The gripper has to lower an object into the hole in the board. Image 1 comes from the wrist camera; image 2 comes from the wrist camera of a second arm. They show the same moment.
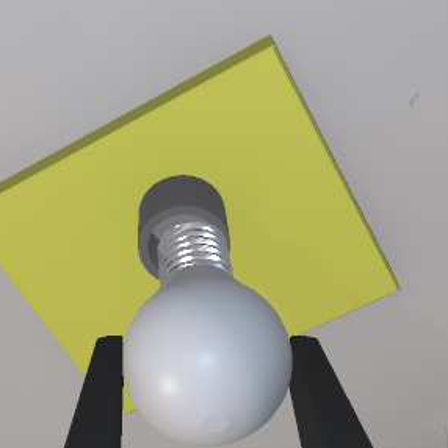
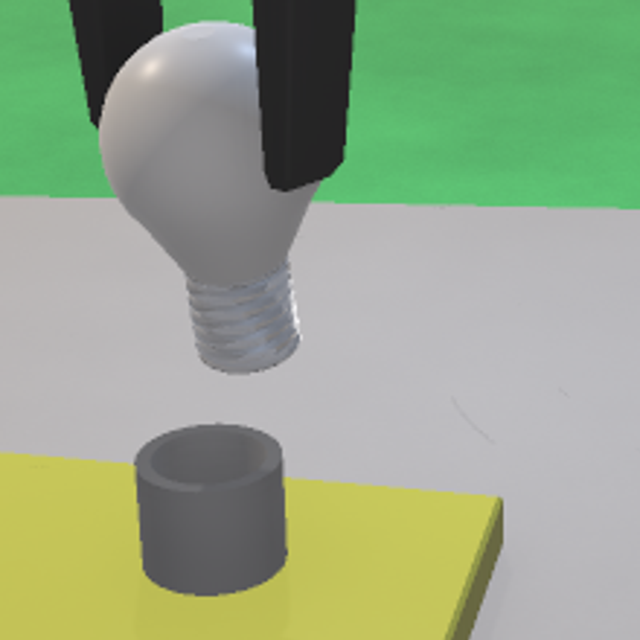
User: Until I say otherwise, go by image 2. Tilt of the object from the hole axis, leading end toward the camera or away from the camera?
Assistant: Away

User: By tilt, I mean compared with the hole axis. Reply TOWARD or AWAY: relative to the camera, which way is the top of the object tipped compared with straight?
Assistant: TOWARD

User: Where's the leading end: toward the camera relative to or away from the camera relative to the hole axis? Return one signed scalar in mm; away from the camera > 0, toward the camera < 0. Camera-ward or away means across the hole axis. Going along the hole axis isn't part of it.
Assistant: 3.6

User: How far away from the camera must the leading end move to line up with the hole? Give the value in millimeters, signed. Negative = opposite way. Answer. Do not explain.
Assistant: -3.6

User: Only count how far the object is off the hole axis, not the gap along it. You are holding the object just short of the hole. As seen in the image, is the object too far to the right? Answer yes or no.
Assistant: Yes

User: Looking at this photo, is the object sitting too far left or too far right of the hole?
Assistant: It's sitting too far right.

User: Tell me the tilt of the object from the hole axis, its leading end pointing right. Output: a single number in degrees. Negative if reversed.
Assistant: 5

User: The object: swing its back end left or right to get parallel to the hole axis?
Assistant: Right
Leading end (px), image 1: [192, 247]
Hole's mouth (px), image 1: [184, 247]
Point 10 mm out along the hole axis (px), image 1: [186, 275]
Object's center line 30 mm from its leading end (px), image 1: [208, 377]
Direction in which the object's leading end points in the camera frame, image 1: [-0.04, -0.64, 0.77]
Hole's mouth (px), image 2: [208, 456]
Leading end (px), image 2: [249, 347]
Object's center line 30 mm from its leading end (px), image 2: [210, 108]
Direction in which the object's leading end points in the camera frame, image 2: [0.10, 0.88, 0.47]
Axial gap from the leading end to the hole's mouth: 11.6 mm
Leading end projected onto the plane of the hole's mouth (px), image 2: [254, 439]
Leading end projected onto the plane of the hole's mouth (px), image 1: [189, 215]
